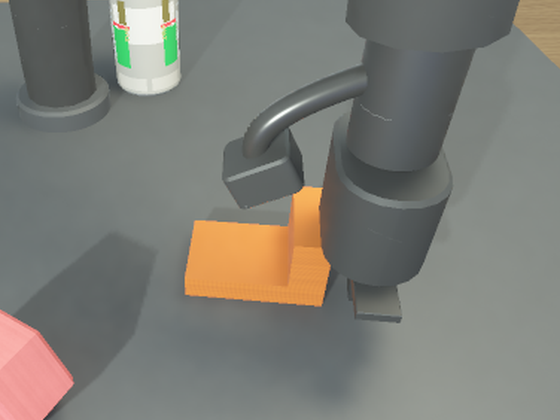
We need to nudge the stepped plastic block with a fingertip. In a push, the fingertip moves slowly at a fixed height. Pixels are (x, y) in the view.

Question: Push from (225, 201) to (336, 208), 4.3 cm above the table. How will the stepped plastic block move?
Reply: It slides, and turns clockwise by about 25° (seen from above).

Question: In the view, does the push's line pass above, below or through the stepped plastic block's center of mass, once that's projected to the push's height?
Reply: Above it

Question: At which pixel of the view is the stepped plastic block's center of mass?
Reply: (274, 252)

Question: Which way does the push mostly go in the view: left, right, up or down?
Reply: right
